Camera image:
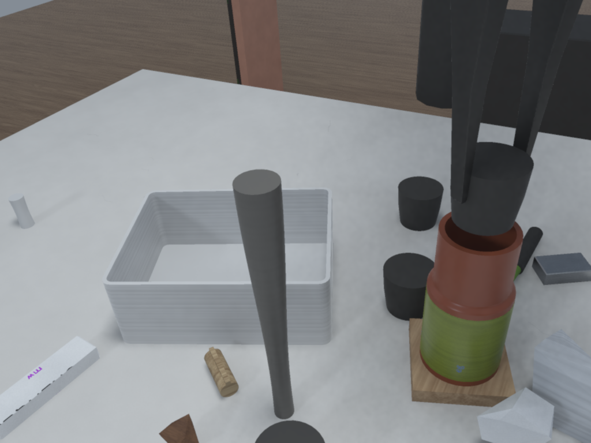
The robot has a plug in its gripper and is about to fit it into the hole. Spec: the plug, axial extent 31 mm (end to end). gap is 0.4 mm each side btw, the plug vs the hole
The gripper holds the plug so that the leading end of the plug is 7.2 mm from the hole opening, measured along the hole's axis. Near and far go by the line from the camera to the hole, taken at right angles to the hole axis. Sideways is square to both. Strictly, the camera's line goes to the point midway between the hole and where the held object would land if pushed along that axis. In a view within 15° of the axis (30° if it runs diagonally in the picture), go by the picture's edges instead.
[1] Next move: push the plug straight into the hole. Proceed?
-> Yes. It's lined up and straight, so slide it straight in.
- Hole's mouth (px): (480, 230)
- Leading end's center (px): (482, 217)
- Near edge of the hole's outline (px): (476, 250)
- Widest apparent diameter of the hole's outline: 72 px
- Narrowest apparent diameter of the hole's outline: 40 px
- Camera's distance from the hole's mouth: 28.0 cm
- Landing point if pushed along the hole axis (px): (480, 229)
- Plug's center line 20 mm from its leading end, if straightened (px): (488, 182)
